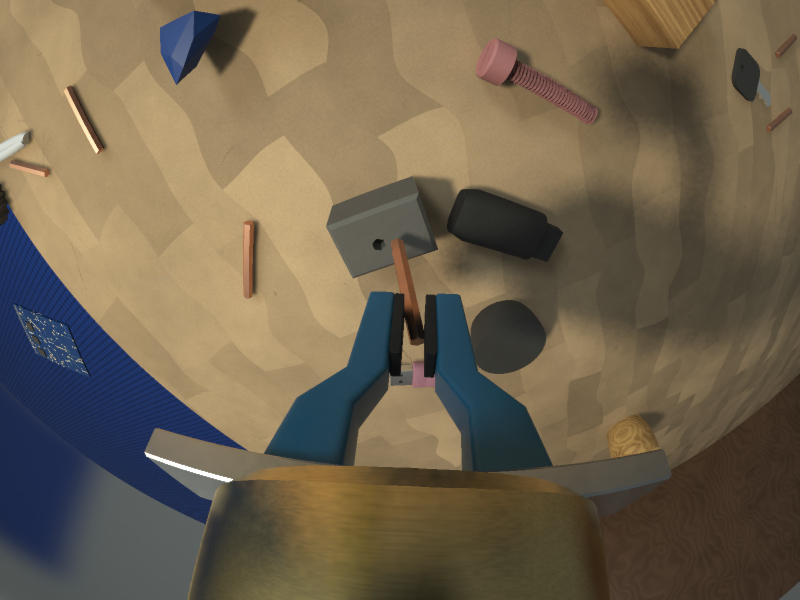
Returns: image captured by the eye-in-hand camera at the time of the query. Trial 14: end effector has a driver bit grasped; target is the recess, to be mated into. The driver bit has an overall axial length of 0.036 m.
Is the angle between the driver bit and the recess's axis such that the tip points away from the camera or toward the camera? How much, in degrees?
Toward, 16 degrees

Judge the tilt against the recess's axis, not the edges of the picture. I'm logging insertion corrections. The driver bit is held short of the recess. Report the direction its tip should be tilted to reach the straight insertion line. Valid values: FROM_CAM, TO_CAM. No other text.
FROM_CAM

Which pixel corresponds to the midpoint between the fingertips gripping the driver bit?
x=414, y=306

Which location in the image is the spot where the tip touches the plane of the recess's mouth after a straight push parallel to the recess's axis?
x=396, y=237

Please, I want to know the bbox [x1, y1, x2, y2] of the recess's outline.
[372, 238, 385, 250]

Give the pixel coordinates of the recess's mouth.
x=378, y=244

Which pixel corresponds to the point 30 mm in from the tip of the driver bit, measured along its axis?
x=413, y=321

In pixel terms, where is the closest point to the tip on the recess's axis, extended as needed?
x=379, y=250

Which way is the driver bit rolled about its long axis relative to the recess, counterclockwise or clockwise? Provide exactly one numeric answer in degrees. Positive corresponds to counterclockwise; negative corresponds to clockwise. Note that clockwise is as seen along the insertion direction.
-20

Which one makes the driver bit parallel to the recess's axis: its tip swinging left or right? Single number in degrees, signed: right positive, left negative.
4

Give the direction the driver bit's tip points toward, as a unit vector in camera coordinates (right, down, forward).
[-0.15, -0.79, 0.60]

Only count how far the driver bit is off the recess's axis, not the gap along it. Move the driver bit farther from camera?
Yes

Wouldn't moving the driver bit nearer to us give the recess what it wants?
No

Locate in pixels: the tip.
x=396, y=242

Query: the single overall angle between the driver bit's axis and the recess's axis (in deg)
16 degrees
